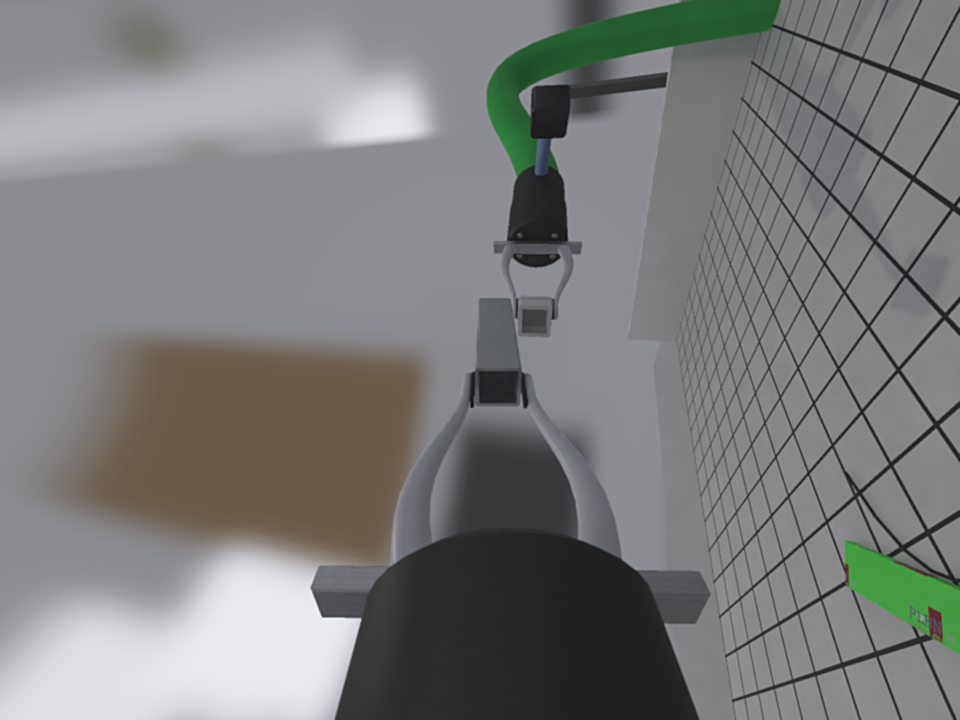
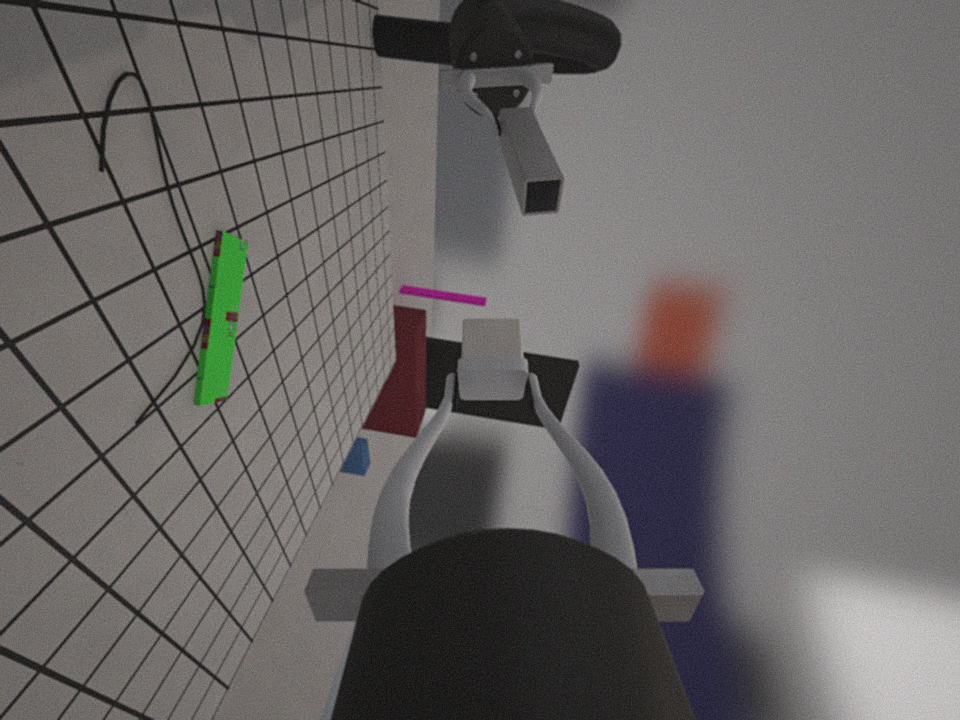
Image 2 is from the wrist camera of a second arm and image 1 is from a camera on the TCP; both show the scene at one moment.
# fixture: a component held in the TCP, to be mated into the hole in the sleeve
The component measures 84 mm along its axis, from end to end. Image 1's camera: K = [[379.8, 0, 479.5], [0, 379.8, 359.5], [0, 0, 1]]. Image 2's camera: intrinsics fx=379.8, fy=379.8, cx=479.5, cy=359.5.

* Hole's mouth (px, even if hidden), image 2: (491, 335)
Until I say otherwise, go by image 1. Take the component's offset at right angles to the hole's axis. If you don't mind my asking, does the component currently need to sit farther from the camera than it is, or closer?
farther
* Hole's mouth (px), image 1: (534, 321)
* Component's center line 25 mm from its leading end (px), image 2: (532, 172)
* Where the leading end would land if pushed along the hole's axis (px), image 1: (502, 289)
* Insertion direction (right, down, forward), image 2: [0.00, 0.86, -0.51]
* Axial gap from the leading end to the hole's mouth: 67.4 mm
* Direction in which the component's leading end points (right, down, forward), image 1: [0.02, -0.49, 0.87]
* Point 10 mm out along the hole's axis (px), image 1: (534, 325)
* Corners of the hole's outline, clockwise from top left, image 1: (522, 309), (548, 309), (546, 334), (521, 333)
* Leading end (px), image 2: (542, 196)
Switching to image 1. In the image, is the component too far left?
Yes
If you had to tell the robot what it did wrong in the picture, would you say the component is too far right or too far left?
I'd say it's too far left.
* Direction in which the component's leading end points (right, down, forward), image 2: [0.11, 0.80, -0.59]
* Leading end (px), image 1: (494, 313)
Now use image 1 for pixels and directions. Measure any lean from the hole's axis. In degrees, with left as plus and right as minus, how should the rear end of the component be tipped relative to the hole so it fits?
+7°
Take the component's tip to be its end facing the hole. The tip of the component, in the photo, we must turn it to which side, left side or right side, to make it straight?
right
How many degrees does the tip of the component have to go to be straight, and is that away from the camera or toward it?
5°, away from the camera
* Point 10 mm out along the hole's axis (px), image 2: (490, 318)
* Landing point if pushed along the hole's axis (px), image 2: (555, 300)
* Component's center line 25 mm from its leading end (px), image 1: (495, 330)
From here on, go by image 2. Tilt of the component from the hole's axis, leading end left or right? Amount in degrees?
7° right
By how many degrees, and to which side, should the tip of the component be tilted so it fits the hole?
7° to the left
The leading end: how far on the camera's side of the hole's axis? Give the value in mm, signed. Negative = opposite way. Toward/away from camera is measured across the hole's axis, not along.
21.9
